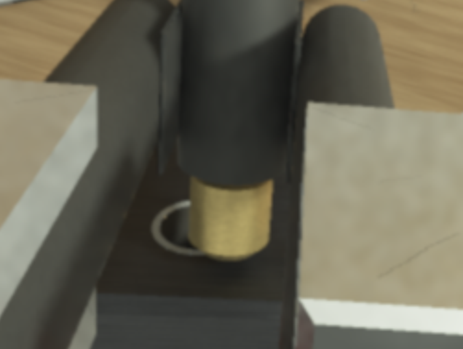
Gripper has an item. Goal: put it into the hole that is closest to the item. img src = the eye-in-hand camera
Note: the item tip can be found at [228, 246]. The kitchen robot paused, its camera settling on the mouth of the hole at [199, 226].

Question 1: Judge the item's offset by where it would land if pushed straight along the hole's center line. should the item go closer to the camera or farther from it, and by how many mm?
farther from the camera, 8 mm

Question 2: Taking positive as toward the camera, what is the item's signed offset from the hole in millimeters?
+8 mm

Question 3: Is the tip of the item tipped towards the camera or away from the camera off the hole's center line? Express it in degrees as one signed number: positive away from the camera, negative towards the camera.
-7.9

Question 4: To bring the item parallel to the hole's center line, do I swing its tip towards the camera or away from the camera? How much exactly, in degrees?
Away, 7.9 deg

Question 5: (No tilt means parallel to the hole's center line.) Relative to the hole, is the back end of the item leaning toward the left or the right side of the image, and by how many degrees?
Toward the right side, 2.7 degrees

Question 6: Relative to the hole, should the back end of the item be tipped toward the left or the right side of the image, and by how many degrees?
Toward the left side, 2.7 degrees

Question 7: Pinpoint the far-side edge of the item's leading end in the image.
[227, 233]

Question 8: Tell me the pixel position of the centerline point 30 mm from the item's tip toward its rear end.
[238, 58]

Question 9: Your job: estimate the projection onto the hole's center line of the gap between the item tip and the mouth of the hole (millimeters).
2 mm

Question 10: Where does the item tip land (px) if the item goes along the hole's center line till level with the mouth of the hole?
[228, 256]
